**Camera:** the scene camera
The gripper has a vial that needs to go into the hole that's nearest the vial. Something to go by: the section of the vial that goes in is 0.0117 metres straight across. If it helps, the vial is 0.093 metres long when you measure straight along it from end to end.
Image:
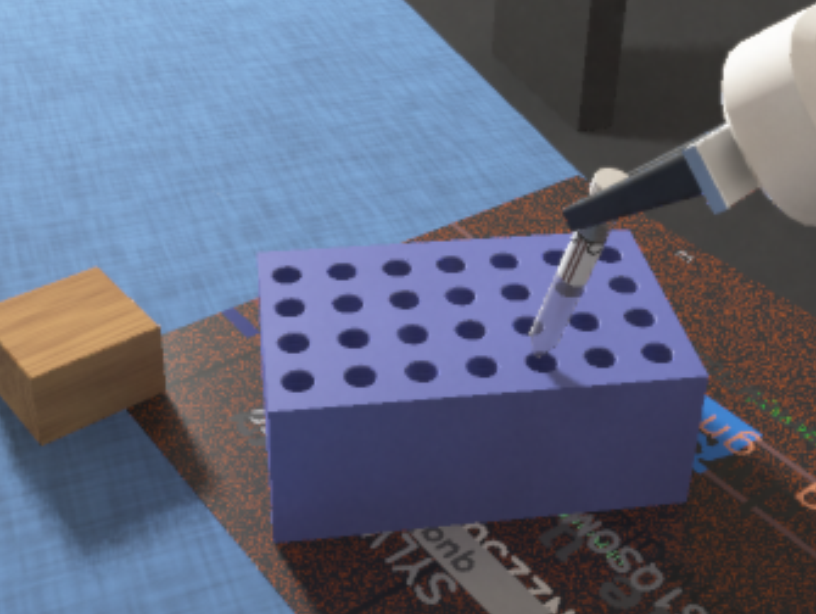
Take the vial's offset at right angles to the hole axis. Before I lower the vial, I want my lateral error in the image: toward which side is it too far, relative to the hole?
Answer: The left.

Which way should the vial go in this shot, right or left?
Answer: It should go right.

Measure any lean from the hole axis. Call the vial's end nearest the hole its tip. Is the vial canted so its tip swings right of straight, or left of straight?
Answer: Left

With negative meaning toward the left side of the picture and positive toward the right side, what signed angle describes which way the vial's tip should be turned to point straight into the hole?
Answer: +13°

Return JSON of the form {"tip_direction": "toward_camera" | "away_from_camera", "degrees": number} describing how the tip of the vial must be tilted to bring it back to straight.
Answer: {"tip_direction": "toward_camera", "degrees": 9}

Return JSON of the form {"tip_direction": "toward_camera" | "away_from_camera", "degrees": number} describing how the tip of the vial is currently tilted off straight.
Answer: {"tip_direction": "away_from_camera", "degrees": 9}
